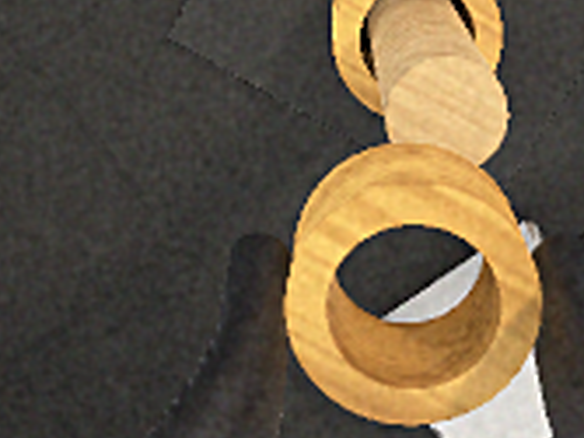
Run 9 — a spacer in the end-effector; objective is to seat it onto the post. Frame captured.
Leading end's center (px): [406, 251]
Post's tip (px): [447, 117]
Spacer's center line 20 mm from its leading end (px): [413, 308]
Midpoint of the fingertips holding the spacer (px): [409, 279]
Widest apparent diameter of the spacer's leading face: 223 px
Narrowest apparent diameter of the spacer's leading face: 211 px
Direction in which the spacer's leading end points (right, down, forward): [0.00, -0.32, 0.95]
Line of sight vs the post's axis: 16°
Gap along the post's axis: 7.4 mm
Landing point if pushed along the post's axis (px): [403, 230]
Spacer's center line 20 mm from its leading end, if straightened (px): [419, 318]
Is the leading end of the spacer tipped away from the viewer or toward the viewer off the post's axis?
Away
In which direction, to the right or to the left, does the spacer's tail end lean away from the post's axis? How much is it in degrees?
Left, 1°
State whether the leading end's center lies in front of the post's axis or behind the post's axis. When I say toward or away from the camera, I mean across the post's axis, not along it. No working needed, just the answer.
Behind
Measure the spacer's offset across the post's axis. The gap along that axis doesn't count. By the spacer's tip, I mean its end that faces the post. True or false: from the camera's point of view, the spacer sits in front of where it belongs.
False
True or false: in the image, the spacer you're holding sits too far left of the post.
True
